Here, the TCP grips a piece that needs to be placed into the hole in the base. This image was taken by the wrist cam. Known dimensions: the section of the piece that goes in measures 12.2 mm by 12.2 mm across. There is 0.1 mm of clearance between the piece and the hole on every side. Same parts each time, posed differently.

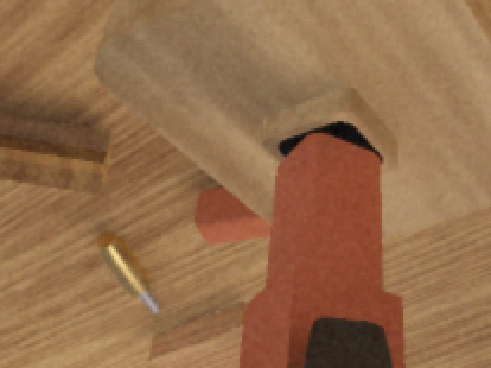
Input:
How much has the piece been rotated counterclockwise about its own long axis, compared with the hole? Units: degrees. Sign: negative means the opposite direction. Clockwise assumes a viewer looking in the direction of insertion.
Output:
+28.3
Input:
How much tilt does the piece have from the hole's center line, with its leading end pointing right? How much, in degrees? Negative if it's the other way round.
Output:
0.0
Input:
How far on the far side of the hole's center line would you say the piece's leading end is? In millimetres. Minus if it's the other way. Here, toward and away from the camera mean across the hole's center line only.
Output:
+1
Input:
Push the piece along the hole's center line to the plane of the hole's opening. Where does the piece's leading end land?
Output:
[328, 159]
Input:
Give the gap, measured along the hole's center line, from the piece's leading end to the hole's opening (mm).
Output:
1 mm

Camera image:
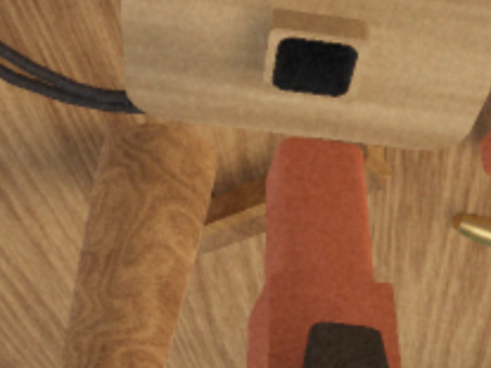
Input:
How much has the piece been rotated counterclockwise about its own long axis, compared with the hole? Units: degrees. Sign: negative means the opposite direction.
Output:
-6.5
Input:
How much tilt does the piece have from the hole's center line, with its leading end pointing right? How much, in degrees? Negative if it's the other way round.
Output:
-4.1
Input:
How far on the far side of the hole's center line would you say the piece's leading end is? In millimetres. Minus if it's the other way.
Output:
+3
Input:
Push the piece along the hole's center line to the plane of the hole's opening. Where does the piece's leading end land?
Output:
[317, 83]
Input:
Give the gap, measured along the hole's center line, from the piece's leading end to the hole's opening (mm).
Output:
15 mm

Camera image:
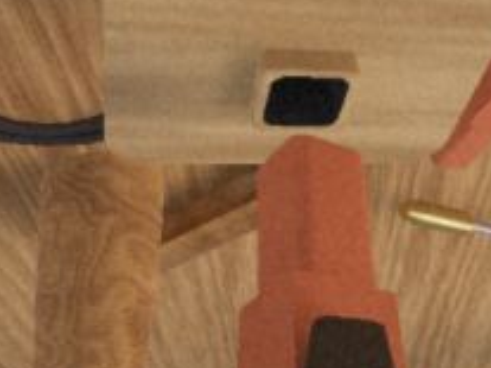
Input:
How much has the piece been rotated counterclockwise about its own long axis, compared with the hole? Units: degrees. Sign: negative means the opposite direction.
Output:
-21.9
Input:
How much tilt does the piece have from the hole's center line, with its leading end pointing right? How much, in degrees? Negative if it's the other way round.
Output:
+4.2
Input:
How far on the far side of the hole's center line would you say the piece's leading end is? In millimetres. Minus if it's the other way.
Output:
-1
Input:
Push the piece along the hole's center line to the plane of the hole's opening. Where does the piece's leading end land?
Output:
[299, 98]
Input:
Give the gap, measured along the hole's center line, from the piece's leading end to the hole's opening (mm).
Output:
12 mm

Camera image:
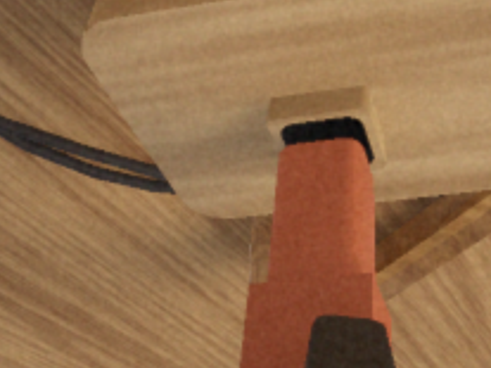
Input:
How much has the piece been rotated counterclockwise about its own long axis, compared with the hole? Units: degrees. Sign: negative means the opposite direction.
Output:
0.0
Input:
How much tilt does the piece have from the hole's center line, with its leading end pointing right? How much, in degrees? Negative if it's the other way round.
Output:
0.0
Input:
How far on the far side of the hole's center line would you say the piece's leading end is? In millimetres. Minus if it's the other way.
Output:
0
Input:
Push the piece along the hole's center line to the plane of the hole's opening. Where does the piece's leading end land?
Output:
[328, 145]
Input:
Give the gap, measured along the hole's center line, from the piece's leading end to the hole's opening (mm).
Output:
4 mm

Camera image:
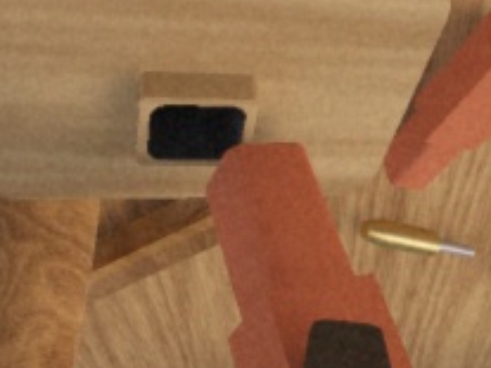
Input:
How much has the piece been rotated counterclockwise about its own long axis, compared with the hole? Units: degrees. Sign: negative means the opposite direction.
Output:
-13.2
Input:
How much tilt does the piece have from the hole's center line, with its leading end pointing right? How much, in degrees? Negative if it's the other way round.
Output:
-12.3
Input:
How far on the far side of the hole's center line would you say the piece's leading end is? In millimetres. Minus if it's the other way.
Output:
+7
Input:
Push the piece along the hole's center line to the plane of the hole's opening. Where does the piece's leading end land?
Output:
[253, 158]
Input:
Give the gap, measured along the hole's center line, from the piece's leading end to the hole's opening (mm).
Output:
2 mm
